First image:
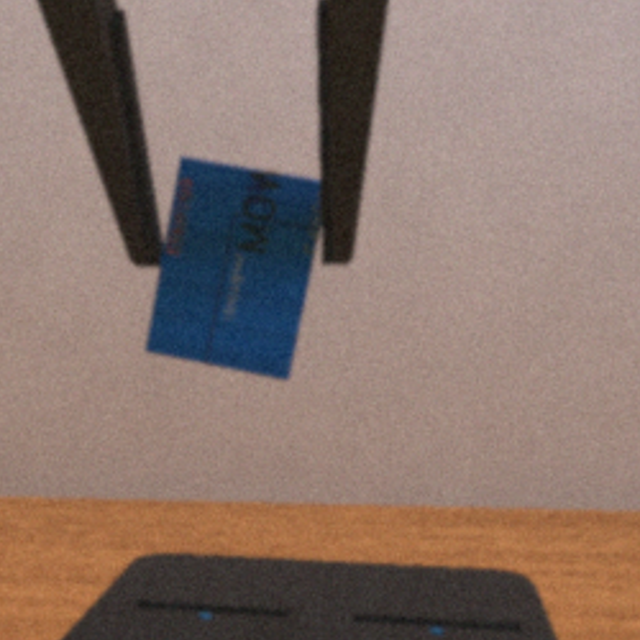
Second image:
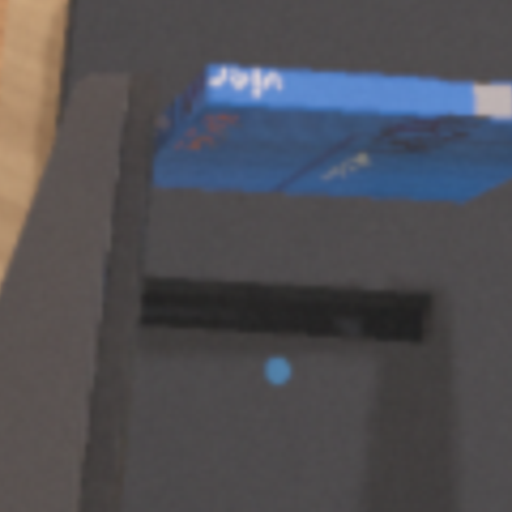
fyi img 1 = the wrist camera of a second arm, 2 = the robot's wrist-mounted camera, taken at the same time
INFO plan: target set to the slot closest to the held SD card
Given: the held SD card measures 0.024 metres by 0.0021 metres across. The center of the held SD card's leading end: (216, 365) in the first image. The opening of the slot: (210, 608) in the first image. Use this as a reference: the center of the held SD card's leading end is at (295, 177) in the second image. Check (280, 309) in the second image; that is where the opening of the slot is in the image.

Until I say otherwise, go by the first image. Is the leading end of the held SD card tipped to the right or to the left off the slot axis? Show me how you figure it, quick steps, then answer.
Leading end at (216, 365)
30 mm back along its center line: (252, 181)
If it were straight, that would be at (215, 179)
The difference has a component of 36.4 px to the right
At about 6.29 px/mm, that's 36.4 / 6.29 = 5.8 mm
Its top leans asin(5.8 / 30) = 11° that way, so its leading end points to the left
=> Left
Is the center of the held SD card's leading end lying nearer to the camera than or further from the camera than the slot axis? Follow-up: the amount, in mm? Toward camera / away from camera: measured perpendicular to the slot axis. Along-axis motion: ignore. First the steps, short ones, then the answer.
Leading end at (216, 365), slot at (210, 608)
Gap along the axis ≈ 39.9 mm
Pushed straight in, it lands at (217, 600)
Its miss has a component of 7.8 px further from the camera
Scale that way ≈ 1.83 px/mm
Offset = 7.8 / 1.83 = 4.3 mm
=> 4.3 mm further
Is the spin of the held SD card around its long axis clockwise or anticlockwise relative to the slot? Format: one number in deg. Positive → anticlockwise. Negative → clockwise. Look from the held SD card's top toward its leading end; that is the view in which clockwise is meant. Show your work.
Across its leading end, its midline runs from (145, 351) to (288, 380)
Matched to the slot, that would run from (146, 351) to (288, 380)
So it's rolled about 2° anticlockwise
=> 2
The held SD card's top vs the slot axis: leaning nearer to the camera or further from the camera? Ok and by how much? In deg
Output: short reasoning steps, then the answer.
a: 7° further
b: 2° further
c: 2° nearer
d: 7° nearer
If it were straight, the held SD card would be seen about 85° from end-on
It's seen about 83° from end-on
Its top leans 85 - 83 = 2° nearer to the camera, so its leading end points further from the camera
=> c
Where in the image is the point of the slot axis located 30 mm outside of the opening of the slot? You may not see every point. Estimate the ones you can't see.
(209, 429)
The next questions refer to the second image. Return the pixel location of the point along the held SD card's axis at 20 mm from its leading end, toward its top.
(364, 130)
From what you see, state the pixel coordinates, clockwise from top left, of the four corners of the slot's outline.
(130, 274), (433, 293), (432, 343), (126, 324)
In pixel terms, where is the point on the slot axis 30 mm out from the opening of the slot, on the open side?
(284, 263)
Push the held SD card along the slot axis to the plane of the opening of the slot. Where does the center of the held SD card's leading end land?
(287, 253)
